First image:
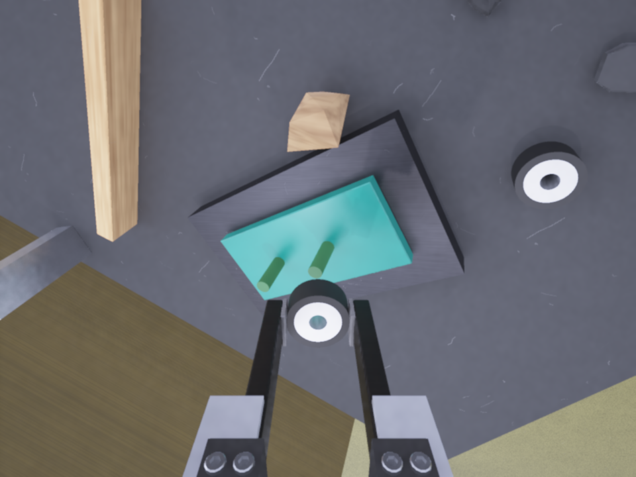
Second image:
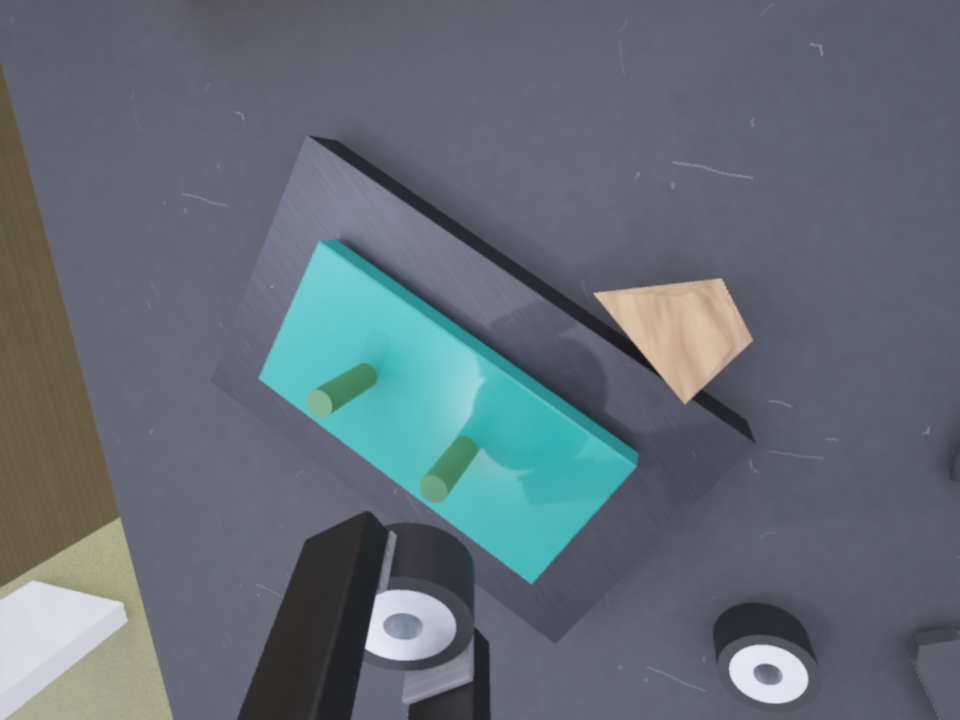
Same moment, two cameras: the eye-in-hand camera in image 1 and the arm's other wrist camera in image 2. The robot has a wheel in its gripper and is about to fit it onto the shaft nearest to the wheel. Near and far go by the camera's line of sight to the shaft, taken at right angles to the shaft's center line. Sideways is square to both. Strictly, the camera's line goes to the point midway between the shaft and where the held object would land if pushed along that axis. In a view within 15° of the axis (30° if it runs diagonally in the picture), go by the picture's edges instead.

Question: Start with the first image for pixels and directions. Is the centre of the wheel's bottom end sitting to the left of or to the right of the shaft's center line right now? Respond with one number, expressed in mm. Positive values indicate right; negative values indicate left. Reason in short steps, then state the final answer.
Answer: Leading end at (317, 303), shaft at (314, 272)
Gap along the axis ≈ 23.1 mm
Pushed straight on, it lands at (329, 276)
Its miss has a component of 15.2 px right
Scale that way ≈ 1.69 px/mm
Offset = 15.2 / 1.69 = 9.0 mm
Answer: +9.0
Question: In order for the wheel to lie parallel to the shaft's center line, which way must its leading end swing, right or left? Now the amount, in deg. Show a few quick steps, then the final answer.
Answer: Leading end at (317, 303)
10 mm back along its center line: (317, 314)
If it were straight, that would be at (312, 316)
The difference has a component of 4.3 px right
At about 1.95 px/mm, that's 4.3 / 1.95 = 2.2 mm
Its rear end leans asin(2.2 / 10) = 13° that way, so its leading end points left
Answer: right, 13°
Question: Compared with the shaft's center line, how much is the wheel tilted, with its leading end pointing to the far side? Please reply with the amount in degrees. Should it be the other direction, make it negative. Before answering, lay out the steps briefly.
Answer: Leading end at (317, 303)
10 mm back along its center line: (317, 314)
If it were straight, that would be at (312, 316)
The difference has a component of 3.5 px to the near side
At about 1.28 px/mm, that's 3.5 / 1.28 = 2.7 mm
Its rear end leans asin(2.7 / 10) = 16° that way, so its leading end points to the far side
Answer: +16
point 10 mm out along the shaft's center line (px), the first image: (309, 283)
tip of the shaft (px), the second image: (433, 489)
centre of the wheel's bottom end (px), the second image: (411, 567)
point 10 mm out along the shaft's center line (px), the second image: (418, 507)
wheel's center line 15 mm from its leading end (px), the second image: (404, 621)
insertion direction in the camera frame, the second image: [0.31, -0.28, 0.91]
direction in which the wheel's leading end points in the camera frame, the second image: [0.00, -0.46, 0.89]
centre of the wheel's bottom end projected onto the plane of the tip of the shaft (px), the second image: (445, 517)
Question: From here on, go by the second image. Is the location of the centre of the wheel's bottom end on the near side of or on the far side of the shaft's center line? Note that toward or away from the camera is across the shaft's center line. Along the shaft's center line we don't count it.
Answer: far side
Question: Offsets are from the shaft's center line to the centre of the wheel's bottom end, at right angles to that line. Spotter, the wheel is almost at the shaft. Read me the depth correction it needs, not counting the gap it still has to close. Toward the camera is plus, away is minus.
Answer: +5.3 mm
